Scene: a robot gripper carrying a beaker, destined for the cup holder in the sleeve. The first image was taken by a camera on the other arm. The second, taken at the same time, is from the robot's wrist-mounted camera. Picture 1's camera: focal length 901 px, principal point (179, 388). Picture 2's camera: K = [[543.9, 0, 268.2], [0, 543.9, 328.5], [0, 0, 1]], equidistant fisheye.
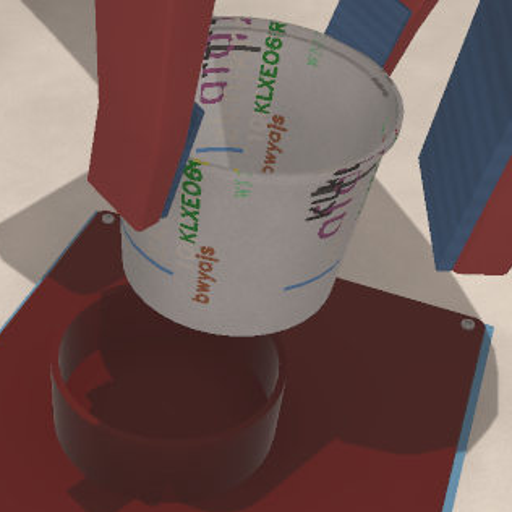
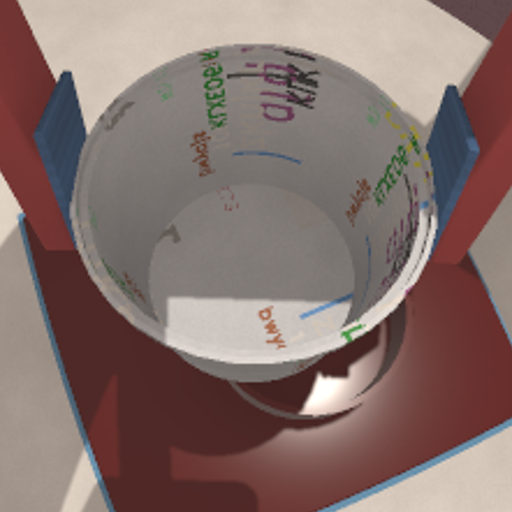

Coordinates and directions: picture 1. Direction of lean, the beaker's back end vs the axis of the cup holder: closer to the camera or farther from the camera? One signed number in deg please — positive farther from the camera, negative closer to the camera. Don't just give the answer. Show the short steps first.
Leading end at (228, 260)
30 mm back along its center line: (245, 155)
If it were straight, that would be at (241, 152)
The difference has a component of 2.2 px closer to the camera
At about 2.49 px/mm, that's 2.2 / 2.49 = 0.9 mm
Its back end leans asin(0.9 / 30) = 2° that way, so its leading end points farther from the camera
So: -2

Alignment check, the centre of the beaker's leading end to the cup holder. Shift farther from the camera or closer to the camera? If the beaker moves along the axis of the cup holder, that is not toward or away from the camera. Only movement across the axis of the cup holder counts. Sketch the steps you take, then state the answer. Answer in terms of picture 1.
Picture 1: leading end at (228, 260), cup holder at (169, 355)
Picture 2: leading end at (251, 275), cup holder at (311, 308)
Let g be the gap along the axis, d the offset away from picture 1's camera, and s the offset to the right in picture 1
s ≈ 12.2 mm
In picture 1 it looks 24.0 mm out along the axis: 0.71 g + 0.7 d - 0.03 s = 24.0
In picture 2 it looks 1.6 mm out along the axis: 0.28 g - 0.86 d + 0.44 s = 1.6
Solving: g = 22.7 mm, d = 11.8 mm
So: Closer
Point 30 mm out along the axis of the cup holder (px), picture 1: (176, 262)
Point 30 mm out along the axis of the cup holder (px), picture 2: (325, 275)
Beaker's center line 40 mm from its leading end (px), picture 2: (254, 195)
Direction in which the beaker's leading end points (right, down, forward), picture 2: [-0.04, 0.25, 0.97]
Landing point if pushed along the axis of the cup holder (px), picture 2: (251, 301)
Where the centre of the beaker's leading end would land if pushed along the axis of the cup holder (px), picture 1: (219, 329)

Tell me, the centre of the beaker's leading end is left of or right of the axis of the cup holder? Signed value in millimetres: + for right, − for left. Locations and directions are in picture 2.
-16.7
